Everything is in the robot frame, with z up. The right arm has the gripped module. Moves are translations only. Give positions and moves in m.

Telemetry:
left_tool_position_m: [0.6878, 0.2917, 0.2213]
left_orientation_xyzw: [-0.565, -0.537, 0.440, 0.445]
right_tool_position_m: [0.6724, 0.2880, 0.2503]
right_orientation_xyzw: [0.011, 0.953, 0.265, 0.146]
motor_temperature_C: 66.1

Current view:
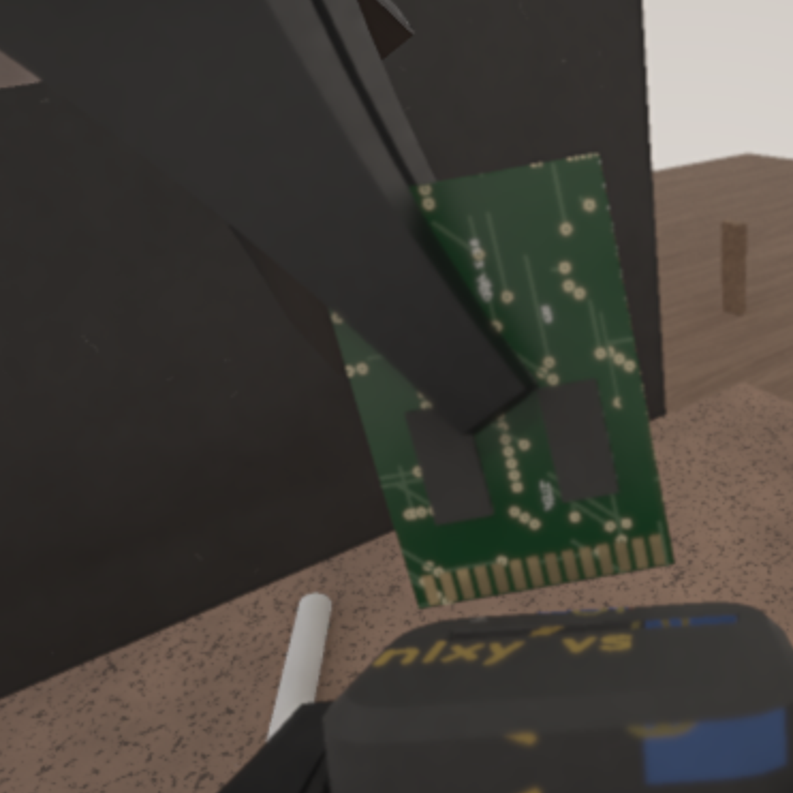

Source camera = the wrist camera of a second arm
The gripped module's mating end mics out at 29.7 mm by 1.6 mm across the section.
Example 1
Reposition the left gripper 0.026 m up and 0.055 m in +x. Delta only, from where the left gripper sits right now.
[0.0550, 0.0000, 0.0260]
